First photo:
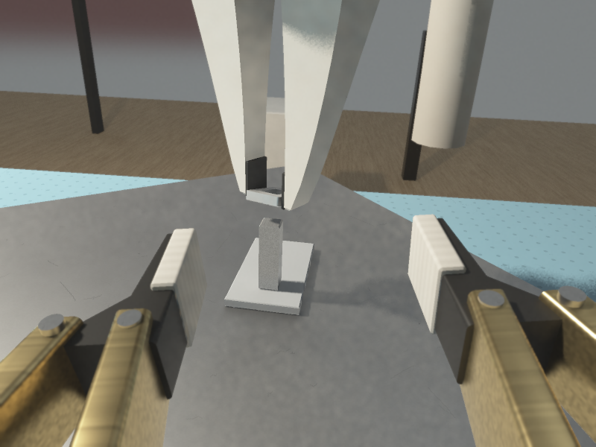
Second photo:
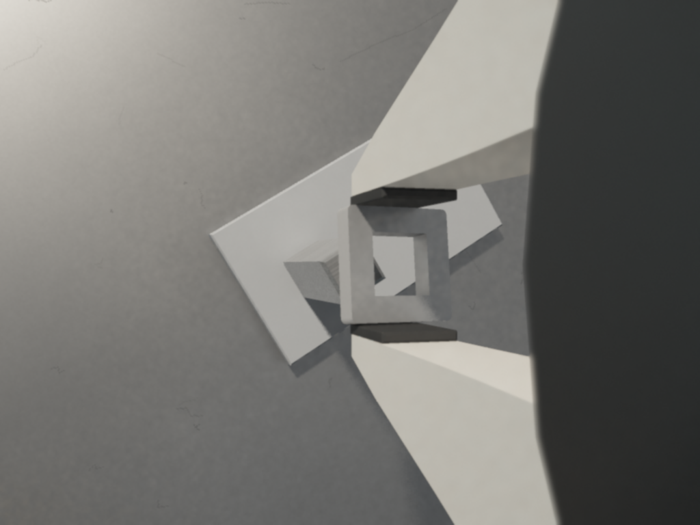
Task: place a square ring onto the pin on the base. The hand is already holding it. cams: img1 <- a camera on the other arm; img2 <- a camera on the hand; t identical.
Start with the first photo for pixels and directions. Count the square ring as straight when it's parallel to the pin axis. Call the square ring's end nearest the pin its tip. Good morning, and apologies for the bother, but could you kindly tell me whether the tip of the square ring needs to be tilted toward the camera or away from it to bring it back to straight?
Away

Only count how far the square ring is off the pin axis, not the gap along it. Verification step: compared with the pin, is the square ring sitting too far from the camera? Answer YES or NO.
YES

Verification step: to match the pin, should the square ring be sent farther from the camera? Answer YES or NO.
NO

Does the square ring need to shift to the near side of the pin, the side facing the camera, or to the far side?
near

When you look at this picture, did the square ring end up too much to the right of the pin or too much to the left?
right

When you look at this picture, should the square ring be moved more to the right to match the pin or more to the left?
left

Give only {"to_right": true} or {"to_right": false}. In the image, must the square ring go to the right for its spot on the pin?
{"to_right": false}
